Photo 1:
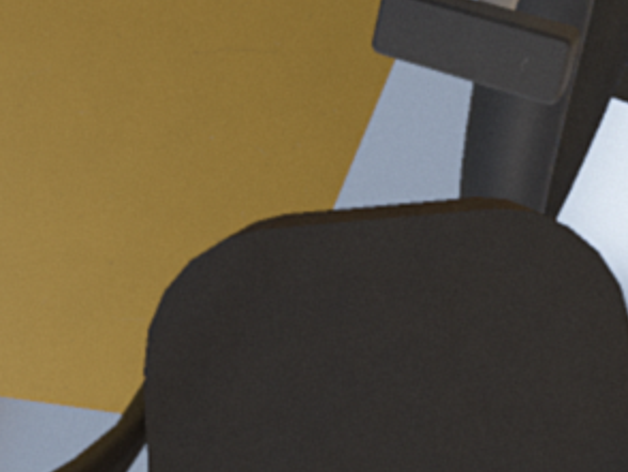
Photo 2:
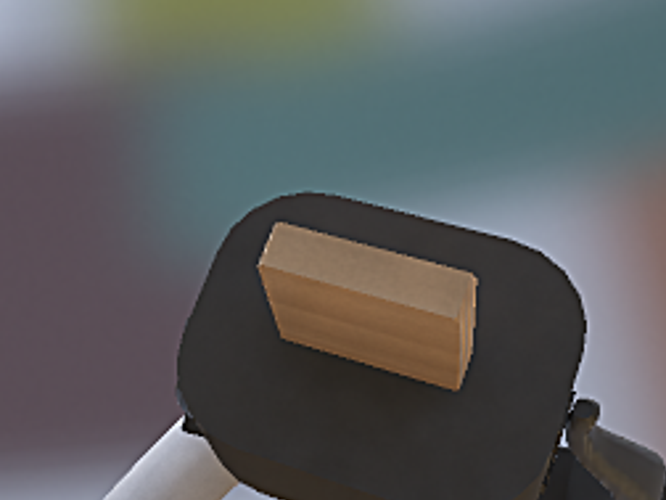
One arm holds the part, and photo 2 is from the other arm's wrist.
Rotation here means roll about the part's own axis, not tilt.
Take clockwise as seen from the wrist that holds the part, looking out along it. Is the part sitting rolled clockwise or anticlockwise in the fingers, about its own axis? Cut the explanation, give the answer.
Anticlockwise
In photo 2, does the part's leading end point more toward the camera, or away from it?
Toward
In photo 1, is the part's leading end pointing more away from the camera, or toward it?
Away
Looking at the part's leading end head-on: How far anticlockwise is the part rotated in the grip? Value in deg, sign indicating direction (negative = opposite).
-5
